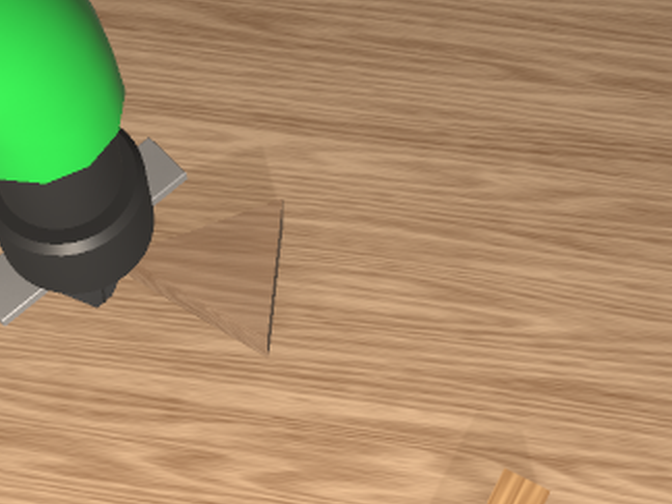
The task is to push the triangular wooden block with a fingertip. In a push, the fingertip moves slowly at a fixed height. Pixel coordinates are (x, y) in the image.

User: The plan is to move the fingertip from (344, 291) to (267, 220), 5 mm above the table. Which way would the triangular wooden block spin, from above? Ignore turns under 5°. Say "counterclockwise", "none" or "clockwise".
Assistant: counterclockwise
